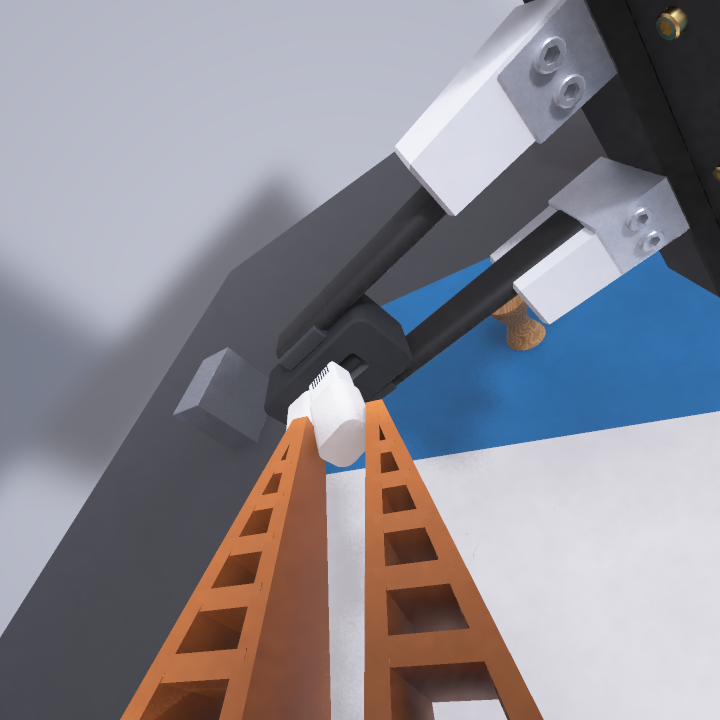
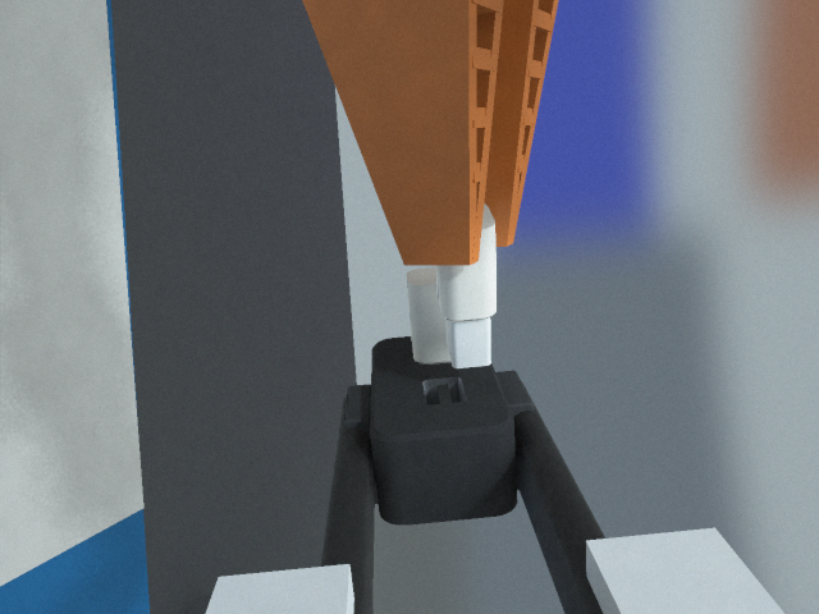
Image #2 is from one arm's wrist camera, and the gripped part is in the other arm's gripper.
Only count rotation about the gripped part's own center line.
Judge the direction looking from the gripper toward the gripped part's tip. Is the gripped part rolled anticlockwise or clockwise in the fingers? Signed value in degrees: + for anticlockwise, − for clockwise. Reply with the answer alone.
31
